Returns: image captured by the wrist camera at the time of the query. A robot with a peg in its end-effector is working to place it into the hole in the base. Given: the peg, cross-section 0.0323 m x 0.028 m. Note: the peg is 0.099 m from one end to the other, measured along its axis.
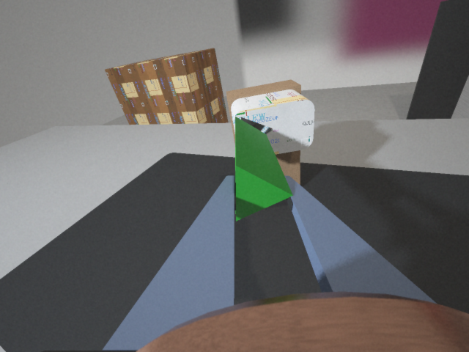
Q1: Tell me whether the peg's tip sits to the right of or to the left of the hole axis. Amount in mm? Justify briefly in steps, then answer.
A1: Tip at (245, 134), hole at (253, 132)
Gap along the axis ≈ 15.2 mm
Pushed straight in, it lands at (244, 128)
Its miss has a component of 7.9 px to the left
Scale that way ≈ 1.04 px/mm
Offset = 7.9 / 1.04 = 7.6 mm
=> left, 7.6 mm

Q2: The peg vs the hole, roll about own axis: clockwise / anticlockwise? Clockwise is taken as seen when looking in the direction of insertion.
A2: clockwise

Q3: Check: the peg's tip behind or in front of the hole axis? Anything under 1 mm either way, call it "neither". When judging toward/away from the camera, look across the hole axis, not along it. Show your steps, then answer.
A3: Tip at (245, 134), hole at (253, 132)
Gap along the axis ≈ 15.2 mm
Pushed straight in, it lands at (244, 128)
Its miss has a component of 7.1 px toward the viewer
Scale that way ≈ 0.97 px/mm
Offset = 7.1 / 0.97 = 7.3 mm
=> in front

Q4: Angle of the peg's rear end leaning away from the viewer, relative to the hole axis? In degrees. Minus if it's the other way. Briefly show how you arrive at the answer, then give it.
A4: Tip at (245, 134)
50 mm back along its center line: (248, 156)
If it were straight, that would be at (252, 161)
The difference has a component of 5.7 px toward the viewer
At about 1.25 px/mm, that's 5.7 / 1.25 = 4.6 mm
Its rear end leans asin(4.6 / 50) = 5° that way, so its tip points away from the viewer
=> -5

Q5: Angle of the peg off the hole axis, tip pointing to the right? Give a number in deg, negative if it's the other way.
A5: 2
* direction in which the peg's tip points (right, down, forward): [0.00, -0.48, 0.88]
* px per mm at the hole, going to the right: 1.0
